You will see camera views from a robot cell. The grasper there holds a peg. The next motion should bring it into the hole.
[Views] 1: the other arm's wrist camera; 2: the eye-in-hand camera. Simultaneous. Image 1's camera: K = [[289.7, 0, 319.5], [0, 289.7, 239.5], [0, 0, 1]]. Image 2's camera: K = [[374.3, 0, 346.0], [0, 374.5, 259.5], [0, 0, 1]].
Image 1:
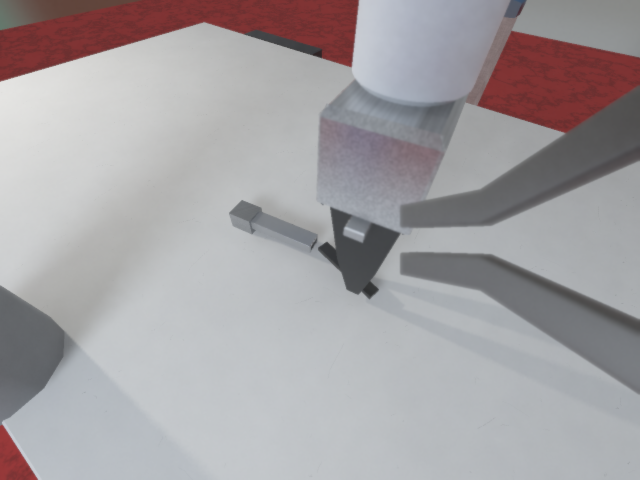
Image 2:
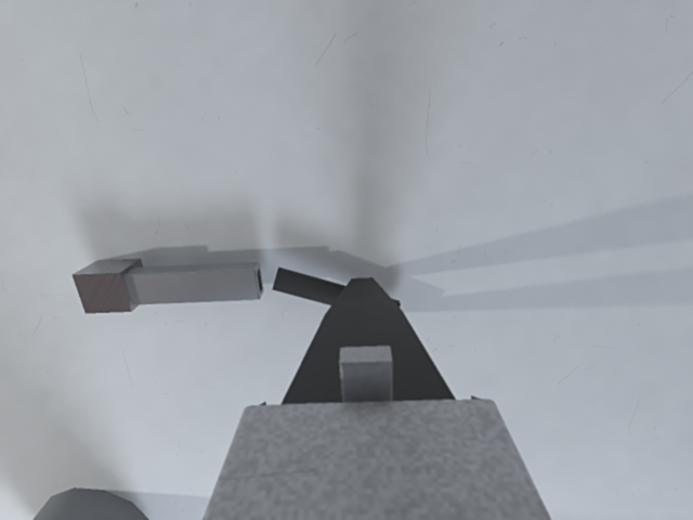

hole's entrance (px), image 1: [314, 243]
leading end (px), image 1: [322, 245]
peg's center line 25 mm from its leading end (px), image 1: [341, 263]
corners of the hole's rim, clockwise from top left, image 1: [317, 237], [316, 241], [311, 250], [311, 246]
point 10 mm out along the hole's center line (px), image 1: [323, 248]
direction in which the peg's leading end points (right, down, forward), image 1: [-0.67, -0.62, 0.41]
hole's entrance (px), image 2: [259, 280]
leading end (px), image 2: [275, 278]
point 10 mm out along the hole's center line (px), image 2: [279, 280]
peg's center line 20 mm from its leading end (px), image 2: [314, 289]
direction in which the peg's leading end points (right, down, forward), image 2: [-0.95, -0.28, -0.14]
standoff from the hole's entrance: 8.0 mm
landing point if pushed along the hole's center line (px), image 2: [259, 278]
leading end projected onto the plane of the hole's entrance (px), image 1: [314, 242]
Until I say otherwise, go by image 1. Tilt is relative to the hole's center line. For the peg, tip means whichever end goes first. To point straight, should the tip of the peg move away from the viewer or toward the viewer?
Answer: toward
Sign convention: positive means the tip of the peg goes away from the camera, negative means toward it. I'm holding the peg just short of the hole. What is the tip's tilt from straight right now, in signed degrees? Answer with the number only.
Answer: 10
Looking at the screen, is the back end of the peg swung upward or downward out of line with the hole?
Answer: downward
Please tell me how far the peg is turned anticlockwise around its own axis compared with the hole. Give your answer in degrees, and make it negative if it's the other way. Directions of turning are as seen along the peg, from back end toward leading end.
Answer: 0
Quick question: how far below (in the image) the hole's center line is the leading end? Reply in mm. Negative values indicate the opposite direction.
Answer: -1.4
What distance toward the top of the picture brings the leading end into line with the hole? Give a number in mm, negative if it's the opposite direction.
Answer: -1.4
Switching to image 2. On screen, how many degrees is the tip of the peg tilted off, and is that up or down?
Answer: 18°, up
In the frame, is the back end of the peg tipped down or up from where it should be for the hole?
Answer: down
